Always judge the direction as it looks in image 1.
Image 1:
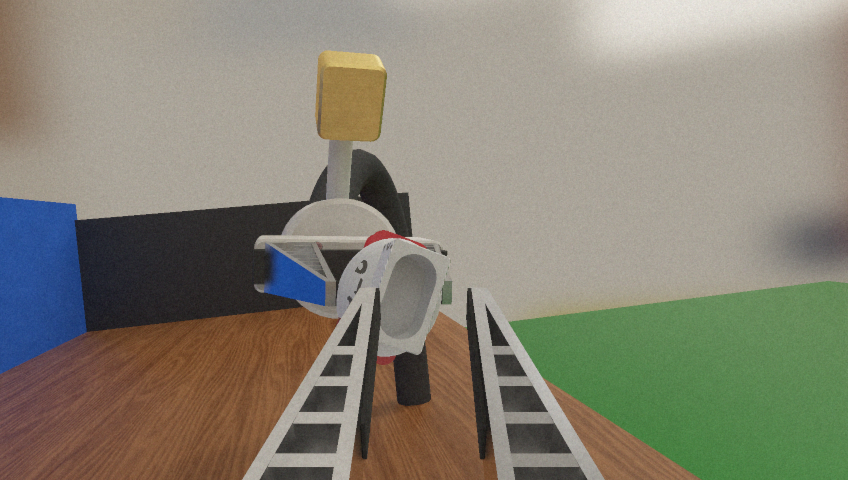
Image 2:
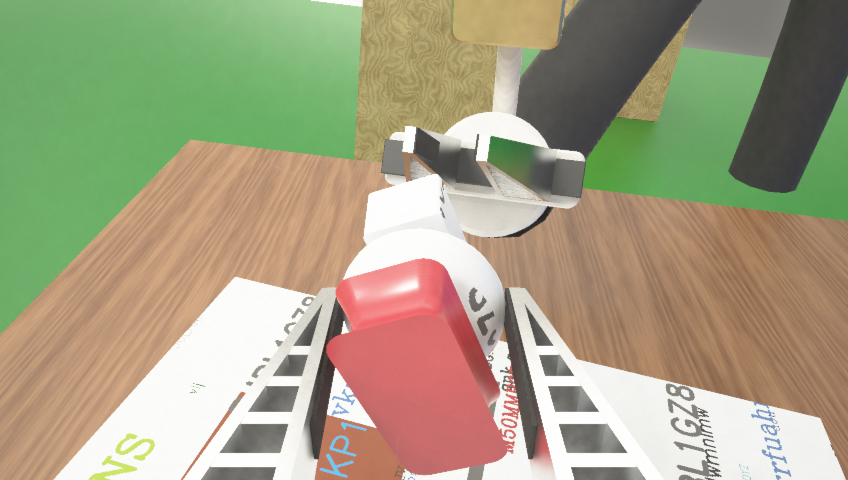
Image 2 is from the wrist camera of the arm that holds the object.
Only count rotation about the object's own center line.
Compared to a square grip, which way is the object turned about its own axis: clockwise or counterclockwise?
clockwise
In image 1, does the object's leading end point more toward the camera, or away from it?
toward
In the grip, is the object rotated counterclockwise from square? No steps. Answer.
no
